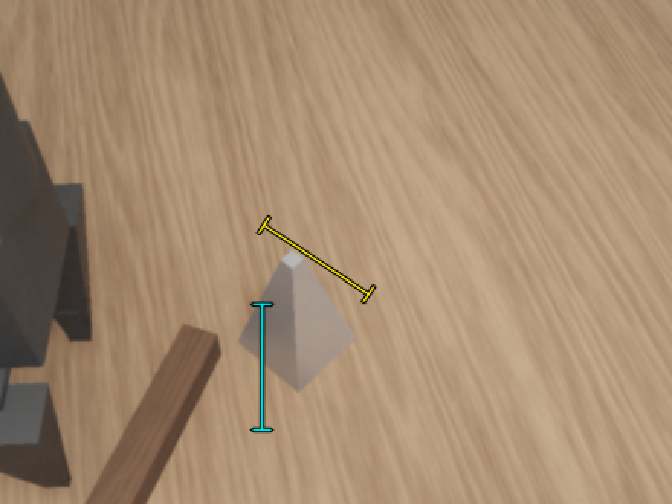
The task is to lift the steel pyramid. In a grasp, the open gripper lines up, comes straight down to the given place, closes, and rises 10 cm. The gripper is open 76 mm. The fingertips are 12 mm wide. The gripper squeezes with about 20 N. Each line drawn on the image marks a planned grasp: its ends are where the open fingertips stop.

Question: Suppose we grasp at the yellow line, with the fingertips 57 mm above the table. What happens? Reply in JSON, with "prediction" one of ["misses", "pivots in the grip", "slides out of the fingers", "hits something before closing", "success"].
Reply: {"prediction": "misses"}
